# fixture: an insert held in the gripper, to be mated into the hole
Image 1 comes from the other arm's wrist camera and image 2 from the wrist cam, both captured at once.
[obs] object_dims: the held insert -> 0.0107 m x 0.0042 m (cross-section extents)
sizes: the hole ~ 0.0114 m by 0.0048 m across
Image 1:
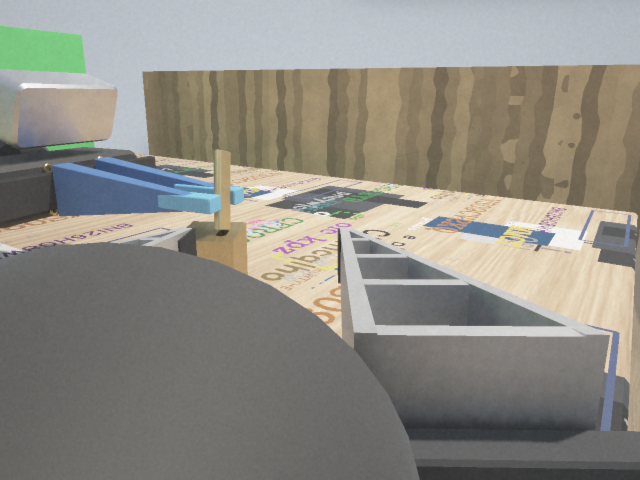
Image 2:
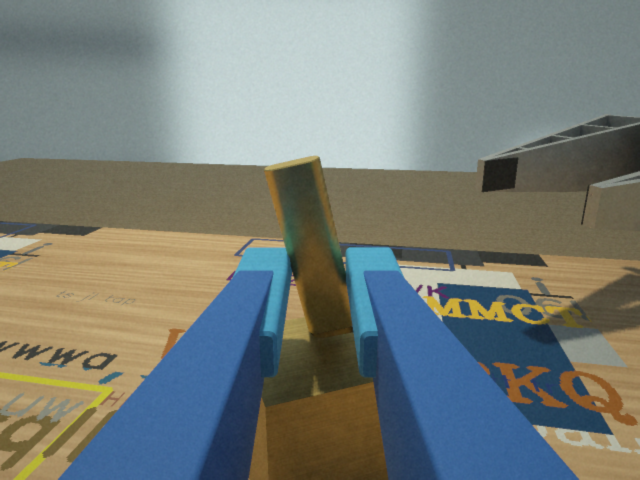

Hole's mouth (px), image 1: x=222, y=232
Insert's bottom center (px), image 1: x=222, y=229
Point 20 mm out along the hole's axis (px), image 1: x=220, y=191
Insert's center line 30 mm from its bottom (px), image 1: x=222, y=165
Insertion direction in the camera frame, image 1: [-0.02, 0.96, 0.29]
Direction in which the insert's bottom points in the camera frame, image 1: [-0.01, 1.00, 0.05]
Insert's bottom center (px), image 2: x=332, y=325
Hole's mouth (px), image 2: x=335, y=329
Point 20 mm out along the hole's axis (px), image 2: x=336, y=243
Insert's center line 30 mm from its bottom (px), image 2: x=300, y=197
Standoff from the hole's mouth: 1.3 mm
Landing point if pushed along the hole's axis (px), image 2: x=332, y=330
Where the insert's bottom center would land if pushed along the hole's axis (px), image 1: x=222, y=232
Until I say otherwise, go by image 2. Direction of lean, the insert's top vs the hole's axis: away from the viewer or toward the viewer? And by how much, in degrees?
Toward, 6°
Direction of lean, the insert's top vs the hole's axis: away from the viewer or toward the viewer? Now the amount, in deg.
Toward, 6°
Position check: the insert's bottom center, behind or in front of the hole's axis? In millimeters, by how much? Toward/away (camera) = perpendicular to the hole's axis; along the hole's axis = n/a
In front, 0.6 mm
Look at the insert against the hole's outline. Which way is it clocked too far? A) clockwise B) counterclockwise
A
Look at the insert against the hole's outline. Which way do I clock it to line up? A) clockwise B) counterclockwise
B
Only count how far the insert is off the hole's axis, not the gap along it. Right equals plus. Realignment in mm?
0.7 mm
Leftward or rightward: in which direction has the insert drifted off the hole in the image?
Leftward
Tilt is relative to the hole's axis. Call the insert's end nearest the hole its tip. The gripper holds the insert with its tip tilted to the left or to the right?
The tip is tilted to the right.
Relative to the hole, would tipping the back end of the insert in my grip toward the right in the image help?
Yes
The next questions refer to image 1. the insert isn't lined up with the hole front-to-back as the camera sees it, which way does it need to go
forward, toward the camera
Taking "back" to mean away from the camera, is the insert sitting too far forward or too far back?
too far back
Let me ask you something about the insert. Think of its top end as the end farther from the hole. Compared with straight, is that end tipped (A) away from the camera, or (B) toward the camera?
A
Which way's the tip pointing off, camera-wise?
Toward the camera.
